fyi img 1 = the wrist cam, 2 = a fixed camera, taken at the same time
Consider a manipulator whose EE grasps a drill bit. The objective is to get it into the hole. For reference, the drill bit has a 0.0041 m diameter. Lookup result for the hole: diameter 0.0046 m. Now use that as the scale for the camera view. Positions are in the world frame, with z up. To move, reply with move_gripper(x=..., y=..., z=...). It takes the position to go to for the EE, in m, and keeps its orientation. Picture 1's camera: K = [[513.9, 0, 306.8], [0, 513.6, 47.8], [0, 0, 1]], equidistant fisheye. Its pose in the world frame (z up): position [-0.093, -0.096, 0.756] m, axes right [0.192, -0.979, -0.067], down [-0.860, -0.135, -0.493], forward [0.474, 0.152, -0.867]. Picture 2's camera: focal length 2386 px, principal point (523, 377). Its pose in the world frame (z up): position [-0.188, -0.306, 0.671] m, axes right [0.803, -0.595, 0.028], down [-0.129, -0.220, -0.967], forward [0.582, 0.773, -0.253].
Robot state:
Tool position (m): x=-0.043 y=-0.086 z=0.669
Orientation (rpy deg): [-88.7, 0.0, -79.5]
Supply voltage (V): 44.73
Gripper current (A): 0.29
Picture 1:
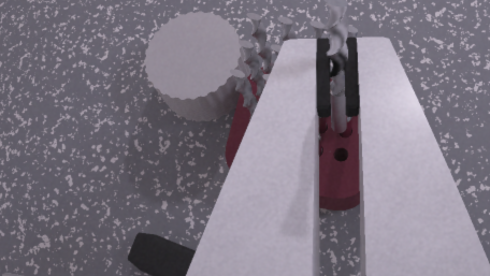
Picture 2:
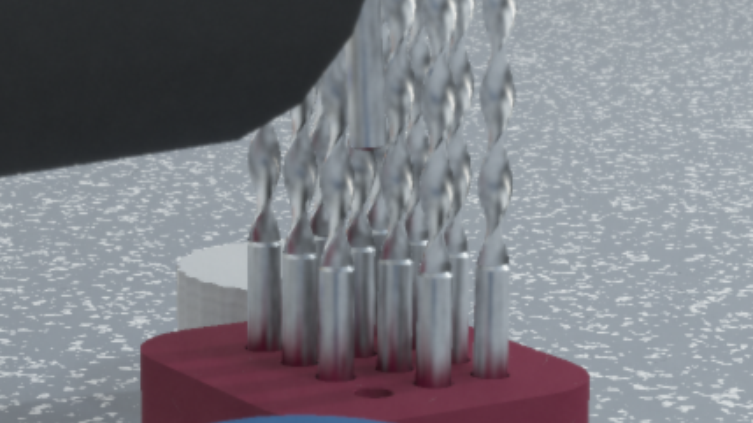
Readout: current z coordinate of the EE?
0.669
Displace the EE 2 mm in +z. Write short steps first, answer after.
Now at x=-0.043 y=-0.086 z=0.669
Move by x=0.000 y=0.000 z=0.002
x: -0.043 + 0.000 = -0.043
y: -0.086 + 0.000 = -0.086
z: 0.669 + 0.002 = 0.671
Answer: move_gripper(x=-0.043, y=-0.086, z=0.671)
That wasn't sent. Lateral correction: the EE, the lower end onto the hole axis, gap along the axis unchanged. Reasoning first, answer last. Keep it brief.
Now at x=-0.043 y=-0.086 z=0.669
Move by x=0.001 y=0.000 z=0.000
x: -0.043 + 0.001 = -0.042
y: -0.086 + 0.000 = -0.086
z: 0.669 + 0.000 = 0.669
Answer: move_gripper(x=-0.042, y=-0.086, z=0.669)
